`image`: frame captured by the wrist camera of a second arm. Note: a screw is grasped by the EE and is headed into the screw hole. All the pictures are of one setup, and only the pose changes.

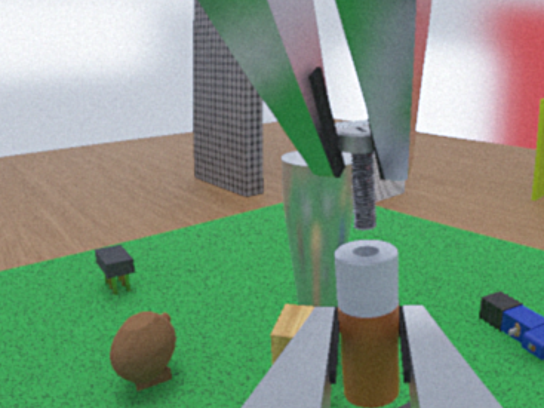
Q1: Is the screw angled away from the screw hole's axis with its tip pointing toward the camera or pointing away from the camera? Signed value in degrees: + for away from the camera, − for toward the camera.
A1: 0
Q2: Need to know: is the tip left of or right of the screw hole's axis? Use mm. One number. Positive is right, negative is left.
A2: 0.0
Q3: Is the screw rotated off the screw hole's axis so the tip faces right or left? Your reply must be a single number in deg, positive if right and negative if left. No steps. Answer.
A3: 0

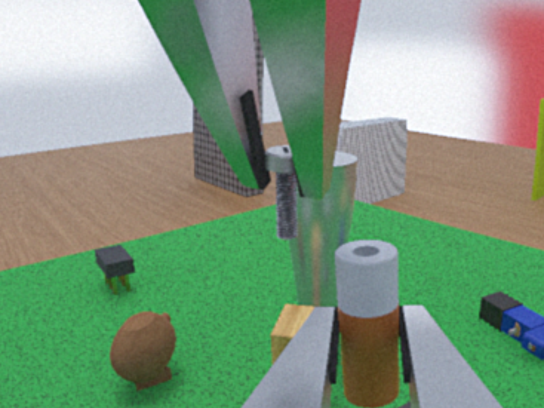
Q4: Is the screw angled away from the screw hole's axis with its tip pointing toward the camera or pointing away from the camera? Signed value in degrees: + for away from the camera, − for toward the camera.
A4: 3
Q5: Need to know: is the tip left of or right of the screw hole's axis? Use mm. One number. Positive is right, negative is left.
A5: -21.1
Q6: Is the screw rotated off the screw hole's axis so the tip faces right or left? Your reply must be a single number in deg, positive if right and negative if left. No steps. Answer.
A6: -4

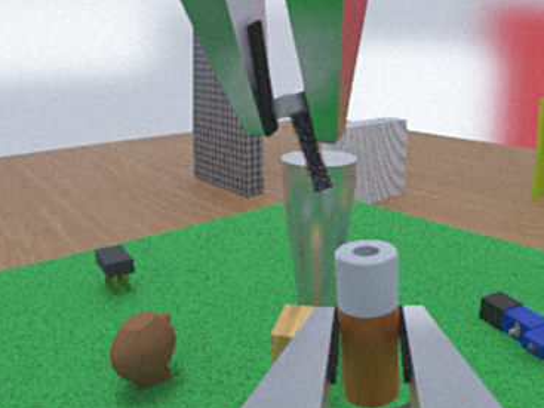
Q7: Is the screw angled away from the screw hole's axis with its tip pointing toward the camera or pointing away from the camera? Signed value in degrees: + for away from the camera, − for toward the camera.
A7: -10
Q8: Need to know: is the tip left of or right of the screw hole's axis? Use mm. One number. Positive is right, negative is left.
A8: -9.8
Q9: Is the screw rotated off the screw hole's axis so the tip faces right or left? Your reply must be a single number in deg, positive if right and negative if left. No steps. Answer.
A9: 16
